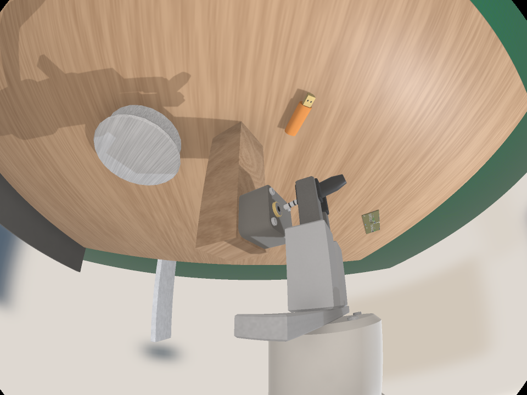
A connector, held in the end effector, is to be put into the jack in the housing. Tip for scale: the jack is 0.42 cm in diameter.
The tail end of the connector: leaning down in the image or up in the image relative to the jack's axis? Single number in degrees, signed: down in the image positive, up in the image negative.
-6

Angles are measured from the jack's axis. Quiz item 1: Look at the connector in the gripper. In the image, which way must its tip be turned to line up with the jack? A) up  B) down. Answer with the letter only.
A
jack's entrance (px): (278, 208)
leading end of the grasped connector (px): (284, 207)
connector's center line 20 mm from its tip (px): (310, 195)
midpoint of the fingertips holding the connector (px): (311, 190)
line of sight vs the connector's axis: 69°
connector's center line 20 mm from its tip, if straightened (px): (311, 198)
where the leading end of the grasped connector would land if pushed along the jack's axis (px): (278, 209)
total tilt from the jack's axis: 7°
